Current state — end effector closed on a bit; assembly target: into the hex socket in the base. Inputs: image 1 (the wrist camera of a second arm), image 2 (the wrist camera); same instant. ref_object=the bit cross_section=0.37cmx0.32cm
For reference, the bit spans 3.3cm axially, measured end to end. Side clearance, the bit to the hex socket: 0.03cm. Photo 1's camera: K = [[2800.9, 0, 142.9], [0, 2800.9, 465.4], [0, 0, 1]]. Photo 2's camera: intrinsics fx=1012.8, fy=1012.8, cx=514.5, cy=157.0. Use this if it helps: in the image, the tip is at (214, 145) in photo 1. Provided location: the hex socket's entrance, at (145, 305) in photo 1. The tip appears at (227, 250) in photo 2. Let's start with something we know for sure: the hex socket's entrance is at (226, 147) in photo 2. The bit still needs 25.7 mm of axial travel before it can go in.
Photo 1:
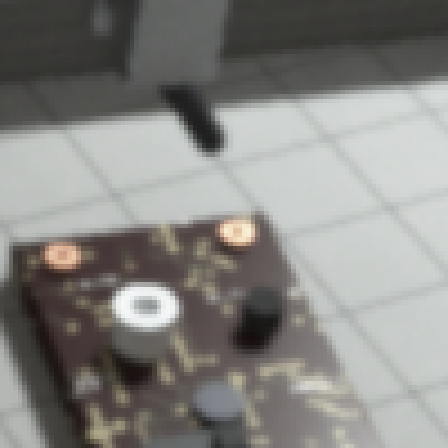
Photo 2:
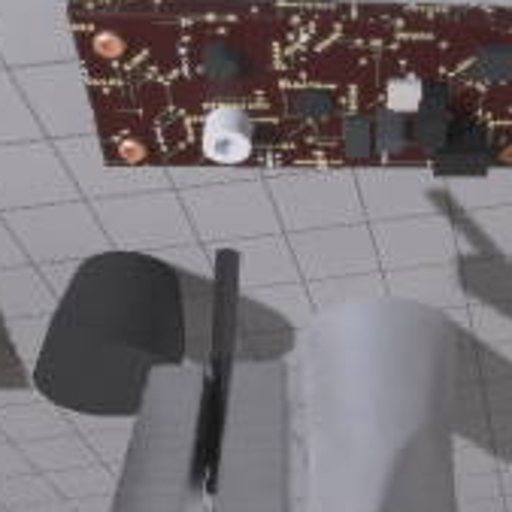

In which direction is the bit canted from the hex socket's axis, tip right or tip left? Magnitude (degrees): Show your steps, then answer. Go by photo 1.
Tip at (214, 145)
10 mm back along its center line: (178, 89)
If it were straight, that would be at (221, 74)
The difference has a component of 41.6 px left
At about 8.88 px/mm, that's 41.6 / 8.88 = 4.7 mm
Its rear end leans asin(4.7 / 10) = 28° that way, so its tip points right
So: right, 28°
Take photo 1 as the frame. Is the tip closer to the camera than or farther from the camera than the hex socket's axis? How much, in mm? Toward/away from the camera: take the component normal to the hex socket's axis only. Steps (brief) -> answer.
Photo 1: tip at (214, 145), hex socket at (145, 305)
Photo 2: tip at (227, 250), hex socket at (226, 147)
Let g be the gap along the axis, d the offset away from photo 1's camera, and s the offset to the right in photo 1
s ≈ 6.1 mm
In photo 1 it looks 19.1 mm out along the axis: 0.76 g + 0.65 d - 0.01 s = 19.1
In photo 2 it looks 1.9 mm across the axis (right is positive): -0.98 d + 0.2 s = 1.9
Solving: g = 25.8 mm, d = -0.7 mm
So: closer, 0.7 mm
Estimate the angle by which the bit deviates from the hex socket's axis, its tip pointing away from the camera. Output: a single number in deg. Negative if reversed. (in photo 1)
11
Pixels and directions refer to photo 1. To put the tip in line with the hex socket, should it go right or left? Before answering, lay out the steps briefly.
Tip at (214, 145), hex socket at (145, 305)
Gap along the axis ≈ 25.7 mm
Pushed straight in, it lands at (195, 314)
Its miss has a component of 50.4 px right
Scale that way ≈ 8.22 px/mm
Offset = 50.4 / 8.22 = 6.1 mm
So: left
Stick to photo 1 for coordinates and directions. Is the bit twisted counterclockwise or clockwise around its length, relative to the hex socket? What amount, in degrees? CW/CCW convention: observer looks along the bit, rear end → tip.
Hard to tell from this view: probably between 17° clockwise and 18° counterclockwise. I'd look again from closer, or from another side.
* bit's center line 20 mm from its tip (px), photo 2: (223, 393)
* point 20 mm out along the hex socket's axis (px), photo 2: (214, 243)
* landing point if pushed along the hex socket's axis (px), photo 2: (241, 123)
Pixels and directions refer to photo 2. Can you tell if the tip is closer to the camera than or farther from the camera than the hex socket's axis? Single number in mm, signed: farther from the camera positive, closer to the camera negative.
-5.9
